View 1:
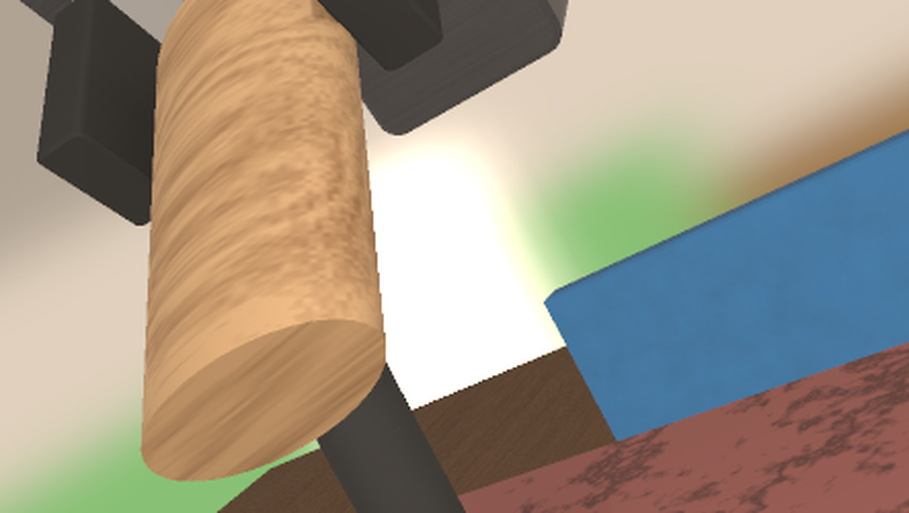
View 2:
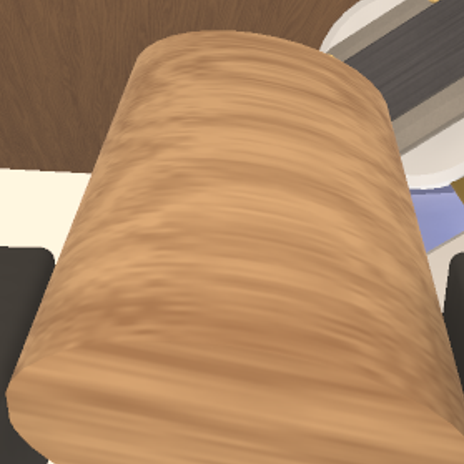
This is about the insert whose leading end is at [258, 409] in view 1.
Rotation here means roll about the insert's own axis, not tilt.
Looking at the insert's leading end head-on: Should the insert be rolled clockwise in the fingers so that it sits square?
yes
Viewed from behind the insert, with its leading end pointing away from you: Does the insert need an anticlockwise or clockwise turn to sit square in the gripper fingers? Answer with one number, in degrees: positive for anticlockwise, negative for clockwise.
13
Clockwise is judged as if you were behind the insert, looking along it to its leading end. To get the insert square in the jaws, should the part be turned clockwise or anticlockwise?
anticlockwise
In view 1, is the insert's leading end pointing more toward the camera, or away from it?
toward
